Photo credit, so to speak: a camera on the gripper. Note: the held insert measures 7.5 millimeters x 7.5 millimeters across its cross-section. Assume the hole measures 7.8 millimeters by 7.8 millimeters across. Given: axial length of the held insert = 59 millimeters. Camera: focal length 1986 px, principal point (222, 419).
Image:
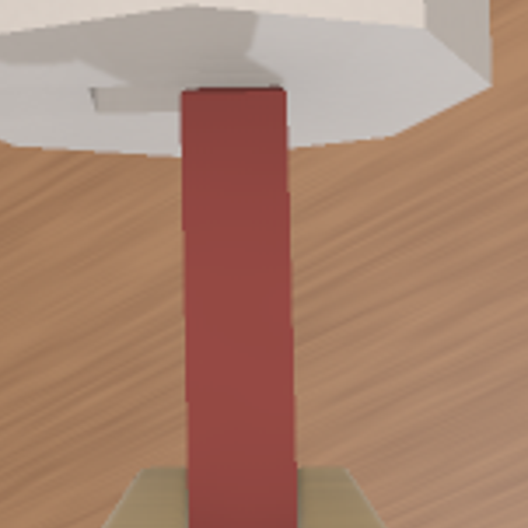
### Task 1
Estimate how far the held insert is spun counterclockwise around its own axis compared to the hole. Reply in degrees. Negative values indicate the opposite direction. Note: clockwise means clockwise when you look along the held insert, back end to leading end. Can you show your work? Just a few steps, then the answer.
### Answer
Across its leading end, its midline runs from (187, 100) to (278, 98)
Matched to the hole, that would run from (187, 100) to (278, 98)
So it's rolled about 0°
Final answer: 0
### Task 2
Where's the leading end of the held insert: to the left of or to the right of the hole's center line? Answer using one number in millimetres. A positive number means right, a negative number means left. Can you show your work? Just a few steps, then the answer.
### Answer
Leading end at (233, 99), hole at (146, 99)
Gap along the axis ≈ 0.4 mm
Pushed straight in, it lands at (233, 94)
Its miss has a component of 87.2 px right
Scale that way ≈ 13.83 px/mm
Offset = 87.2 / 13.83 = 6.3 mm
Final answer: 6.3
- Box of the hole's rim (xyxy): [88, 84, 200, 114]
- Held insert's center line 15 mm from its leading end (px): (238, 305)
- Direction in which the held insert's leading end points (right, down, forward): [-0.02, -0.99, 0.10]
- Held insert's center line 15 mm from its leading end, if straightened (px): (238, 305)
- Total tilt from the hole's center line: 1°
